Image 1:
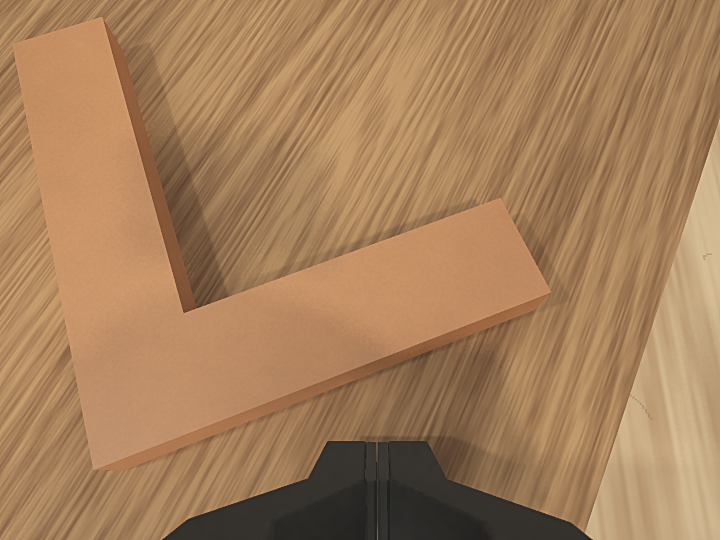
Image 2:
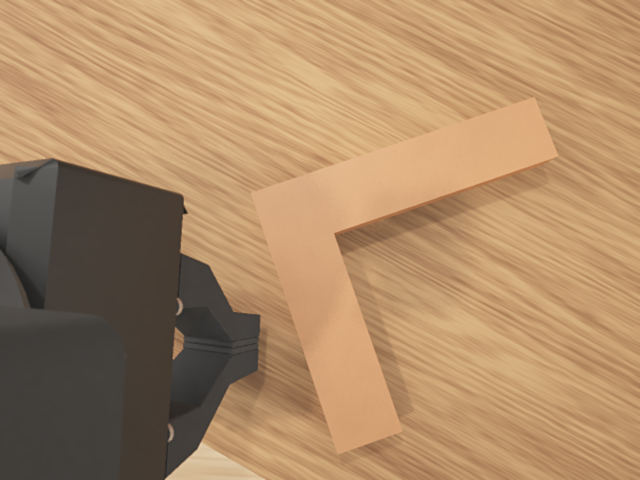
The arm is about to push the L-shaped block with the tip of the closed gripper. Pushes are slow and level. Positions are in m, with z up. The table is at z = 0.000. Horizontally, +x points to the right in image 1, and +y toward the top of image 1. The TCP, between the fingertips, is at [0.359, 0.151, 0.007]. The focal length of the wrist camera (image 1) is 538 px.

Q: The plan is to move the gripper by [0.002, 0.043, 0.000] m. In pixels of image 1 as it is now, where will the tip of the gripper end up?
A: [382, 305]

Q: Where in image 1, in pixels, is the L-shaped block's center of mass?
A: [208, 253]

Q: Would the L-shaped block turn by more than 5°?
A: Yes
